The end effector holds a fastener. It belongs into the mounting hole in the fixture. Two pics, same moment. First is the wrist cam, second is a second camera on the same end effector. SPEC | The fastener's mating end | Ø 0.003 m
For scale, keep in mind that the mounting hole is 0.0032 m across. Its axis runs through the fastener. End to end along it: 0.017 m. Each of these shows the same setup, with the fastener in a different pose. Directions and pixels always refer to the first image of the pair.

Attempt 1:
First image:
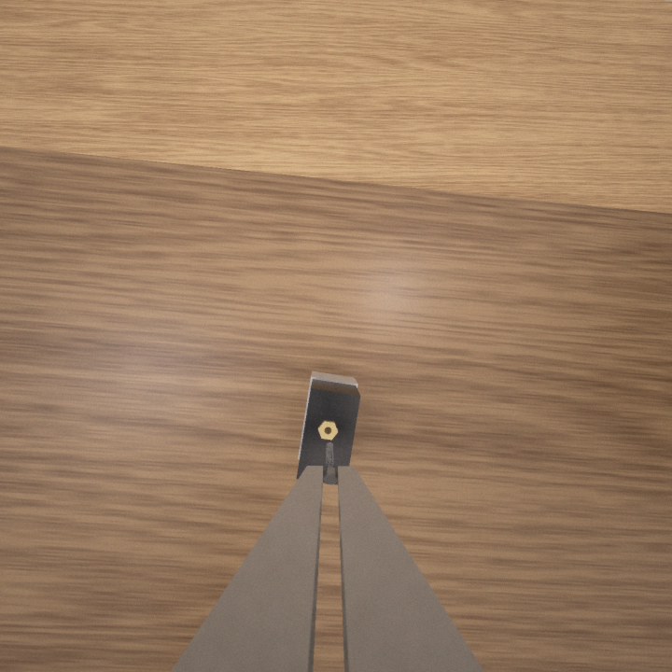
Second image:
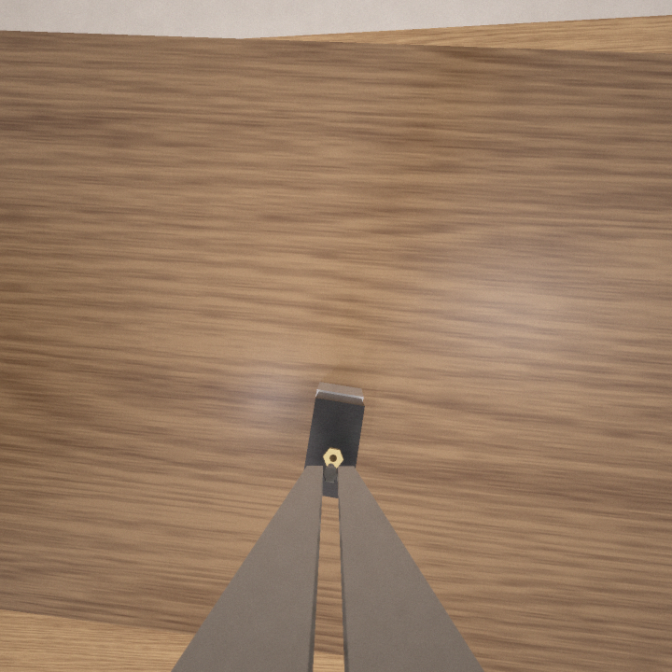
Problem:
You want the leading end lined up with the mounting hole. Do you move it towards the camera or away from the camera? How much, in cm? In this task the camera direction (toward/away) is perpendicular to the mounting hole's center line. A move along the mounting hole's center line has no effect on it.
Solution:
0.1 cm towards

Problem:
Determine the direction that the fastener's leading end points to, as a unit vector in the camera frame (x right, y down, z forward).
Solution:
[-0.01, -0.28, 0.96]

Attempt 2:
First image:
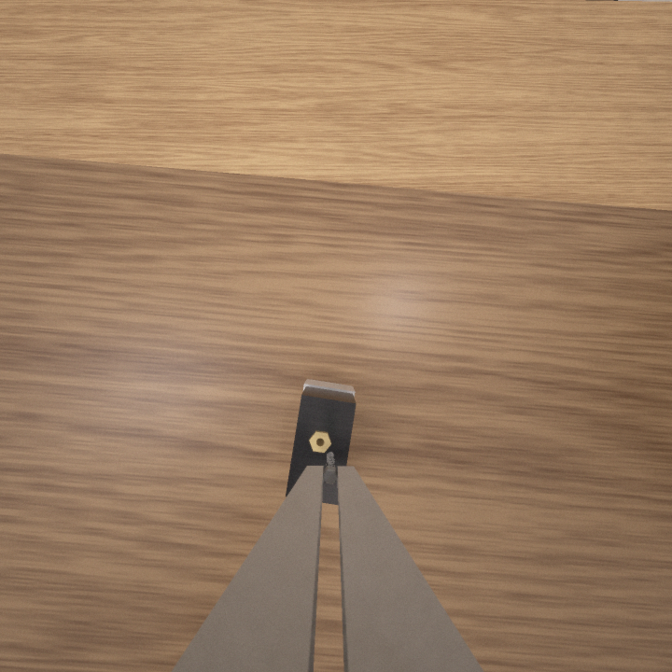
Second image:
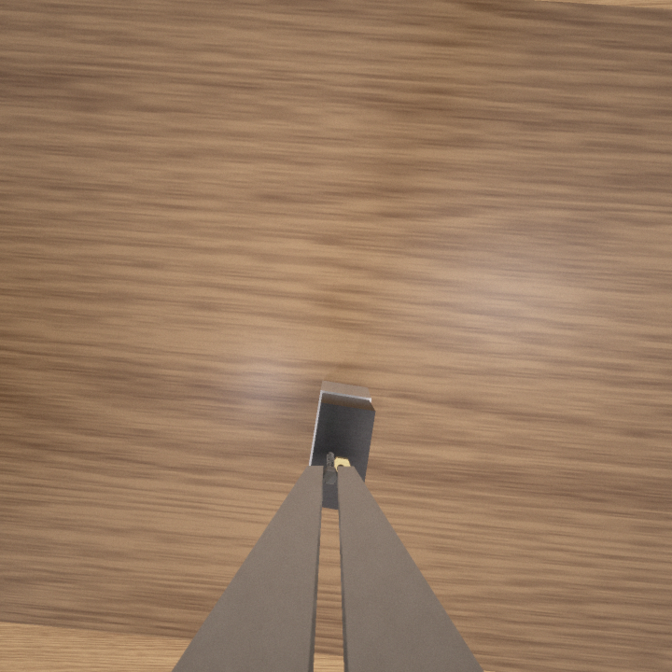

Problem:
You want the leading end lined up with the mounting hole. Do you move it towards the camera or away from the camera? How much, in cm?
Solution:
0.5 cm towards

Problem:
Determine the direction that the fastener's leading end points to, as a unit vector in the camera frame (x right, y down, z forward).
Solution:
[0.00, 0.02, 1.00]

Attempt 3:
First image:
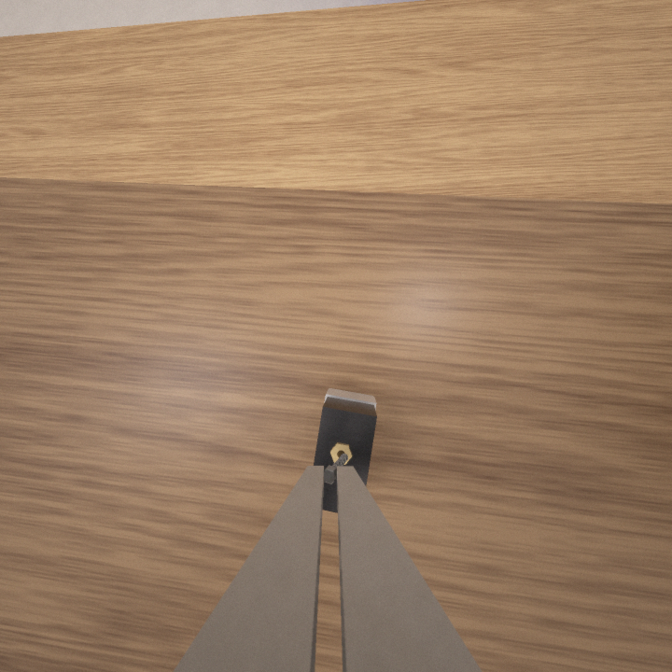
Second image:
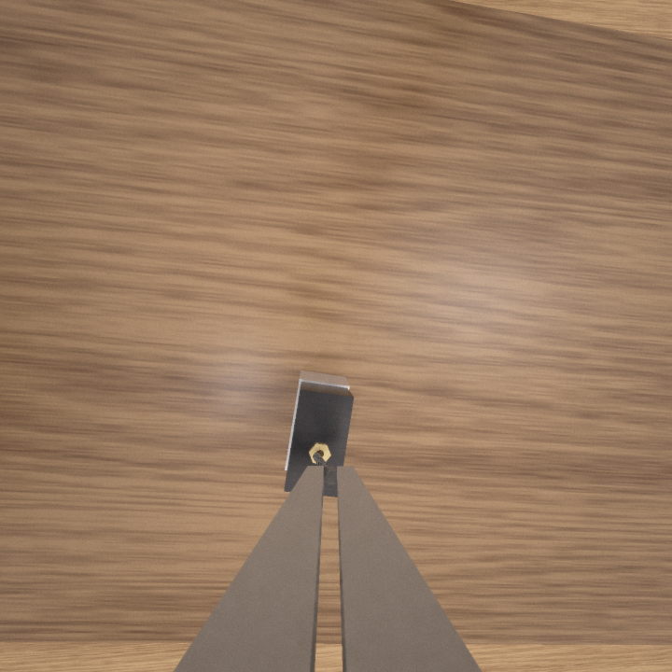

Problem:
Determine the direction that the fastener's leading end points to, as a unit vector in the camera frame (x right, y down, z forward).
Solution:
[0.37, 0.03, 0.93]

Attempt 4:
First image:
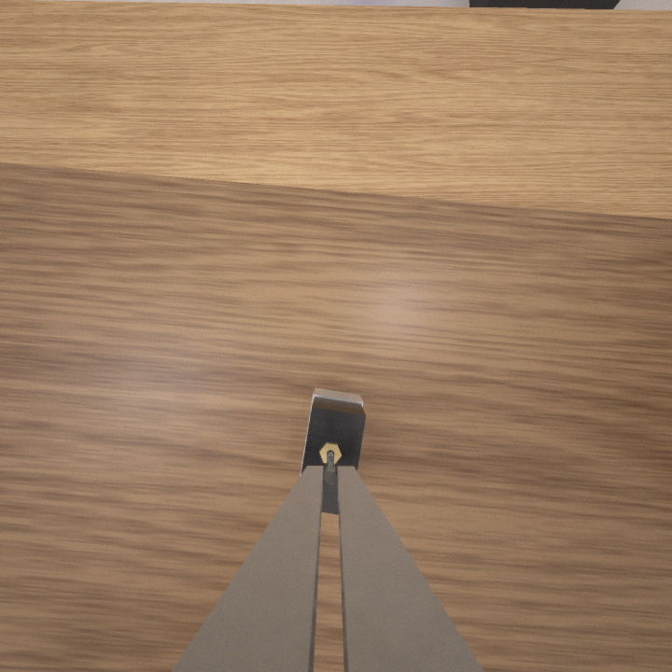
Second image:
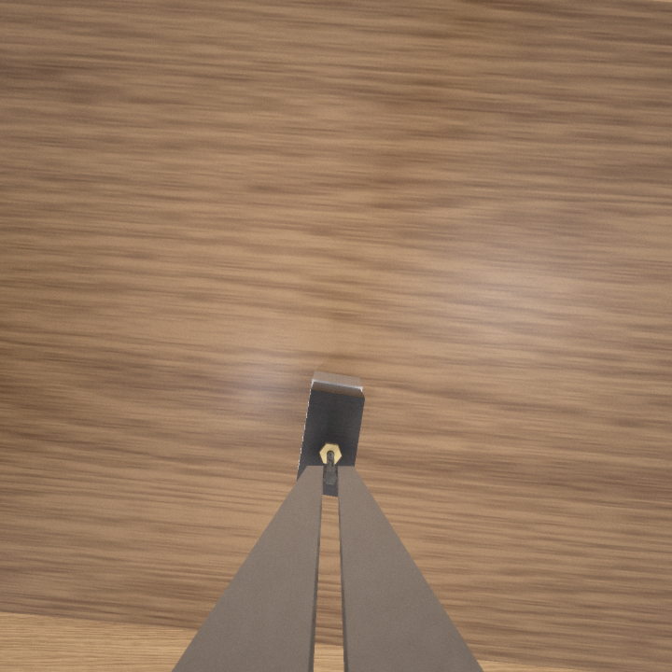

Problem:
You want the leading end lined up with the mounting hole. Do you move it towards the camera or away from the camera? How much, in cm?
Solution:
0.0 cm

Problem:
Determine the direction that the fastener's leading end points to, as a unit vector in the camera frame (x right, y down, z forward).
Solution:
[0.00, 0.02, 1.00]
